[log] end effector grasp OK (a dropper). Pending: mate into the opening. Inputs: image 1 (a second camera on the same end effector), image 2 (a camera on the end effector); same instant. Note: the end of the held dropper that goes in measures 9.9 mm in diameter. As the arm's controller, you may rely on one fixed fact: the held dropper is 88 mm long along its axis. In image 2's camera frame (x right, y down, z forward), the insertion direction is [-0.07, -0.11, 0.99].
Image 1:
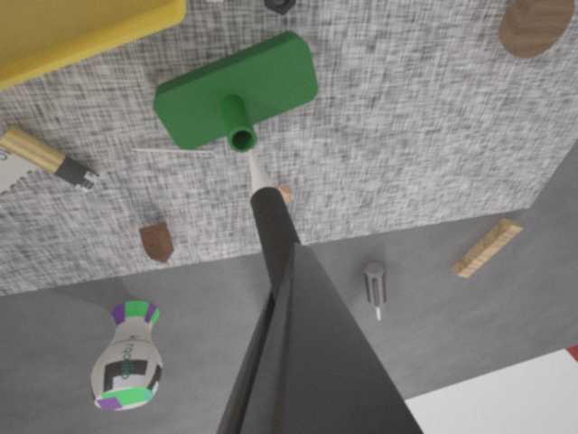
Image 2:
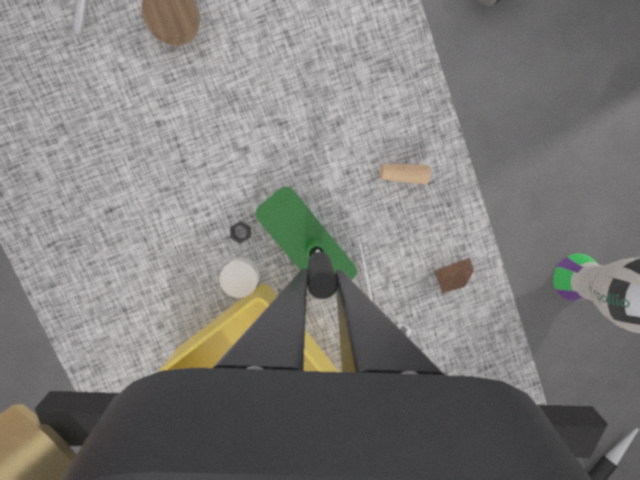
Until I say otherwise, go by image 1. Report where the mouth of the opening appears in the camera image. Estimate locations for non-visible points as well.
(242, 140)
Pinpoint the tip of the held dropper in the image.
(250, 151)
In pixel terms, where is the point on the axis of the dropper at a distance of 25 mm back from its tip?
(259, 178)
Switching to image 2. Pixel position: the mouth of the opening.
(316, 253)
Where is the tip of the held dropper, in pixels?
(317, 251)
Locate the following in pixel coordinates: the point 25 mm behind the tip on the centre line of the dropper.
(318, 258)
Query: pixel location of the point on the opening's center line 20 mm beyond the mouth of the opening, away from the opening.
(318, 258)
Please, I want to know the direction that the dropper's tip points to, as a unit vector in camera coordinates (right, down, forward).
[-0.03, -0.12, 0.99]
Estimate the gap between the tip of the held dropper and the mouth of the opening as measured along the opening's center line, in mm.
9.0
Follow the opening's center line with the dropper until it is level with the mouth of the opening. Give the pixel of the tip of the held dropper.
(317, 249)
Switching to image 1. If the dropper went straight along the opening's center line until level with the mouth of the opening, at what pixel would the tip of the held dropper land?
(248, 142)
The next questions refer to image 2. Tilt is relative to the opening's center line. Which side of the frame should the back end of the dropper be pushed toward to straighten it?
Right
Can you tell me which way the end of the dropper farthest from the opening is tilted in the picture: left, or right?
Left
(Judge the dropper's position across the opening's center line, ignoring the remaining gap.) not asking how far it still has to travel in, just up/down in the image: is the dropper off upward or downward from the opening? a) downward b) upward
b
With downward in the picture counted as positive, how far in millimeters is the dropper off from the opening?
-2.9 mm
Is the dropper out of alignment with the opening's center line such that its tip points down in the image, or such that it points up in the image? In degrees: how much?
1° up
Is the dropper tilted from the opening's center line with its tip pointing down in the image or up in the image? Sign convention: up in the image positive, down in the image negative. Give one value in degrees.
1
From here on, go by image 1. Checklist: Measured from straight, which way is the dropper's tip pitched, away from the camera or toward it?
The tip is pitched 2° away from the camera.
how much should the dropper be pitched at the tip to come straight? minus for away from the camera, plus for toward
+2°
